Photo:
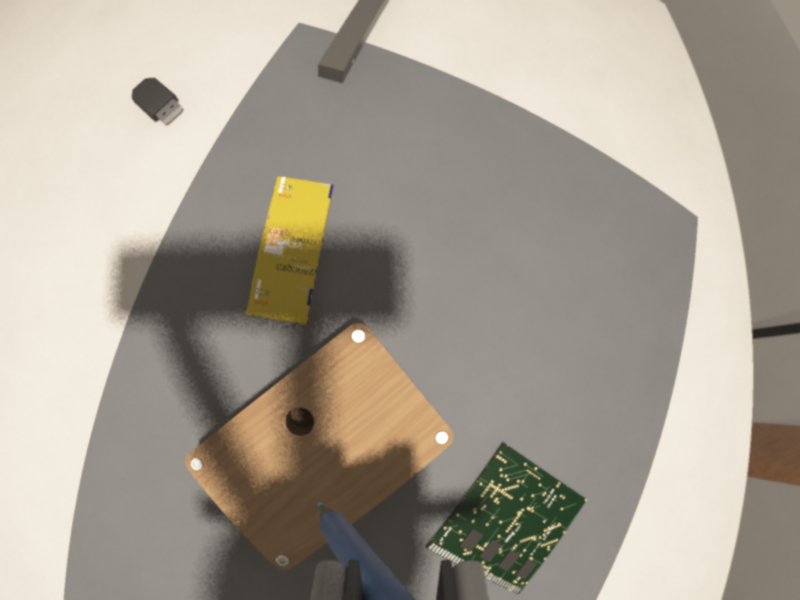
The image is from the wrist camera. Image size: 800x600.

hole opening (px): [299, 421]
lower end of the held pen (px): [319, 503]
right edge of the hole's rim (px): [314, 421]
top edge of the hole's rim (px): [299, 407]
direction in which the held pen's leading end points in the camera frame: [-0.39, 0.14, 0.91]
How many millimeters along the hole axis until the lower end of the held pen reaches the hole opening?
Hard to tell when looking along the axis: roughly 5 to 23 mm. A side view would settle it.
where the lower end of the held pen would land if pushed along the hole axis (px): [320, 488]
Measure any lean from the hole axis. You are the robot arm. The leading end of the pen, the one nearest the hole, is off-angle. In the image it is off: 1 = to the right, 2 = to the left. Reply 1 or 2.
2
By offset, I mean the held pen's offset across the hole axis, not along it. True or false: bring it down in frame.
False
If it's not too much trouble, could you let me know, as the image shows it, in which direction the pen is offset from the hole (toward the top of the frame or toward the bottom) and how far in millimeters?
Toward the bottom of the frame, 28.7 mm
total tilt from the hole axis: 14 deg
